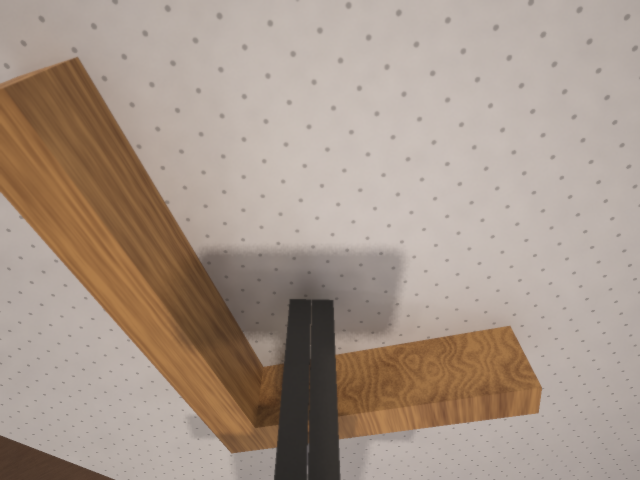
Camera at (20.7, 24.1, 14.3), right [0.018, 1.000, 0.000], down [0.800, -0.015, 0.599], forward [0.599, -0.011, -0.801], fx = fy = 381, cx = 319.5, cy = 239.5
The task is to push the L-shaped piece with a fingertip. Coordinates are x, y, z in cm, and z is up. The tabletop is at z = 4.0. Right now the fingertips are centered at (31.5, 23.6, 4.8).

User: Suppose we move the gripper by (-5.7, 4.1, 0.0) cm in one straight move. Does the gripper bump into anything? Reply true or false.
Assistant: false
